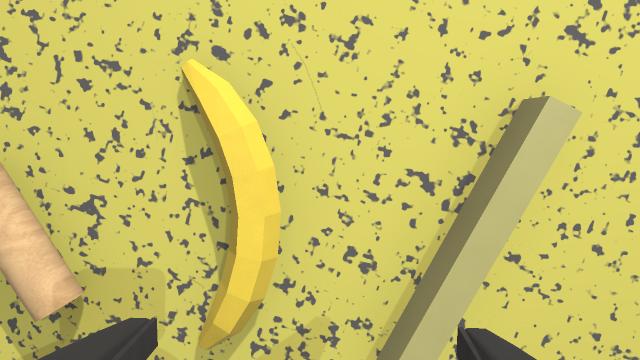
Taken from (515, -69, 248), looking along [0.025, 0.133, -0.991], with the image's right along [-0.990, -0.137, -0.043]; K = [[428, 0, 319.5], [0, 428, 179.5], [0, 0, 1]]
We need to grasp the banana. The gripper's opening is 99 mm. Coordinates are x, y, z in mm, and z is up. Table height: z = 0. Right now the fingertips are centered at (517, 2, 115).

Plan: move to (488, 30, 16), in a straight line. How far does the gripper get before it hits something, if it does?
About 91 mm

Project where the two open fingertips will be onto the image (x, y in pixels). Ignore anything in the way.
(275, 302) and (450, 307)

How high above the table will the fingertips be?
16 mm
